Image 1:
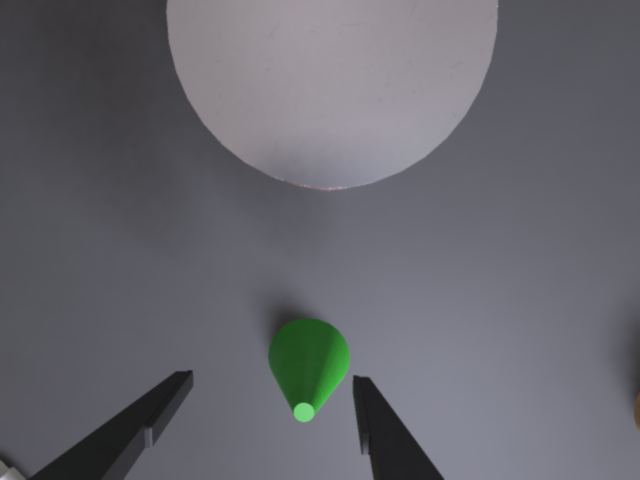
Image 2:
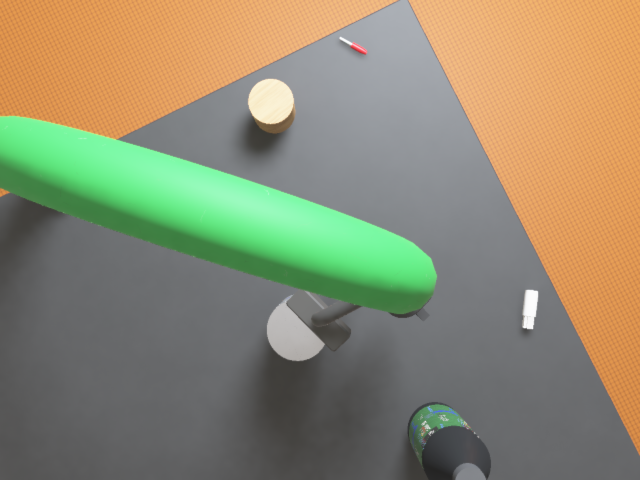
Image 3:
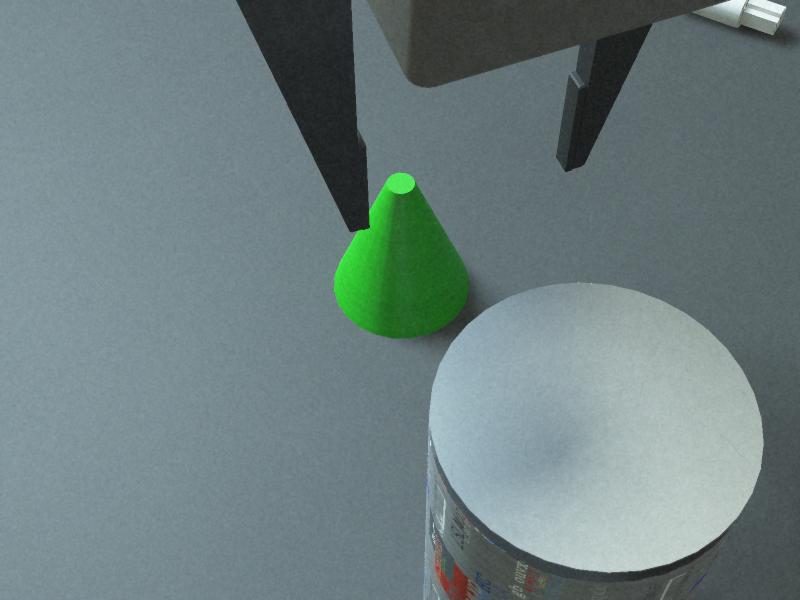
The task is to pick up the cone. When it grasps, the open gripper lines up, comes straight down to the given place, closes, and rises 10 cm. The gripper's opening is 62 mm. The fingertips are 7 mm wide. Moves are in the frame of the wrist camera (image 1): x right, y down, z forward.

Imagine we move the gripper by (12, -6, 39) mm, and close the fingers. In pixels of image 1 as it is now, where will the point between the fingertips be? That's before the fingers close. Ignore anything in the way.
(307, 336)

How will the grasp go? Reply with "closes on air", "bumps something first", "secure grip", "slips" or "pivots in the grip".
closes on air

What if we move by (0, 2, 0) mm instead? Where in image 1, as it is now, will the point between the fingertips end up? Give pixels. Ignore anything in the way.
(273, 384)
